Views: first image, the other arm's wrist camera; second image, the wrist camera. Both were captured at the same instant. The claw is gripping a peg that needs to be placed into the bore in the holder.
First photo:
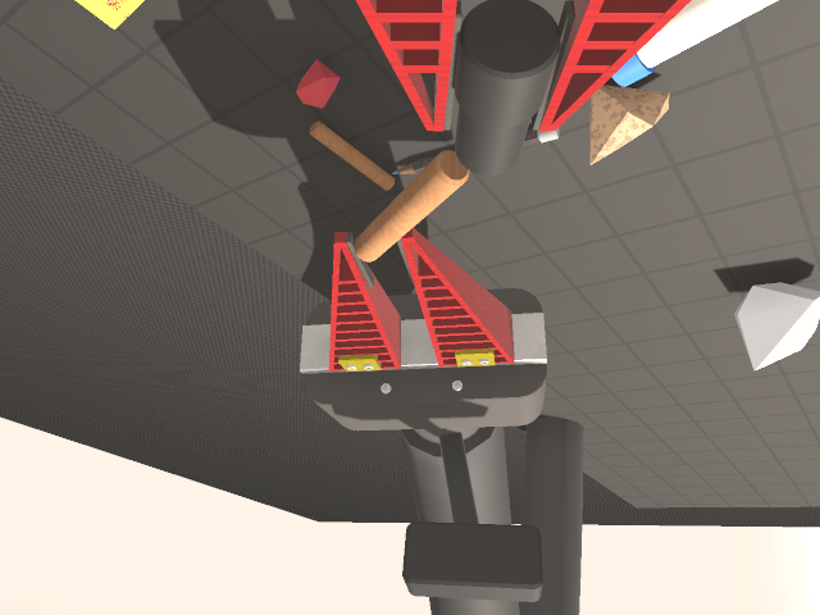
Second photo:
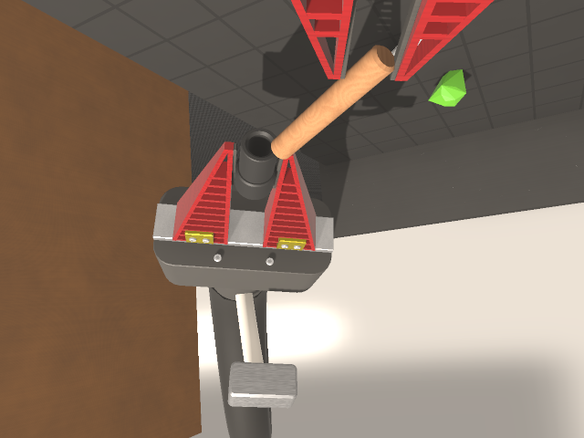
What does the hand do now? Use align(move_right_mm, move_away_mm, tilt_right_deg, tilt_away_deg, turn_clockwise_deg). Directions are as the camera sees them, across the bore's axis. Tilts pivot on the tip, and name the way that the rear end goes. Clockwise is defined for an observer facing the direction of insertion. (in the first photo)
align(7.5, 4.8, 24, 1, 0)

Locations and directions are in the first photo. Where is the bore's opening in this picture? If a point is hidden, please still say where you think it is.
(487, 147)

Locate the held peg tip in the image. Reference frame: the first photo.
(454, 166)

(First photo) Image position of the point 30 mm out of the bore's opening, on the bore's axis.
(476, 203)

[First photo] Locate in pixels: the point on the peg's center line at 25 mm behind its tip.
(414, 203)

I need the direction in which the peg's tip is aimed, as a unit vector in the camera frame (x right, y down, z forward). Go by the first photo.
[0.40, -0.24, -0.89]

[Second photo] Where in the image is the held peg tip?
(279, 149)

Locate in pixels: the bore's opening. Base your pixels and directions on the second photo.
(260, 144)

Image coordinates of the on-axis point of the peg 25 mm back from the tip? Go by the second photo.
(312, 120)

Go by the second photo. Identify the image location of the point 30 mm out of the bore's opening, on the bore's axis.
(266, 104)

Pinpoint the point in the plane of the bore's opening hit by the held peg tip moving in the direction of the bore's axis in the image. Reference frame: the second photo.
(278, 153)

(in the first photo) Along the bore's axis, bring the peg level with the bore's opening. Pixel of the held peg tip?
(455, 159)

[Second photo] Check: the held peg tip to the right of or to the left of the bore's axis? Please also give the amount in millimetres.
9 mm right

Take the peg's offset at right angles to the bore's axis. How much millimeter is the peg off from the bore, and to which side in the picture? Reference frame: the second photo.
9 mm to the right
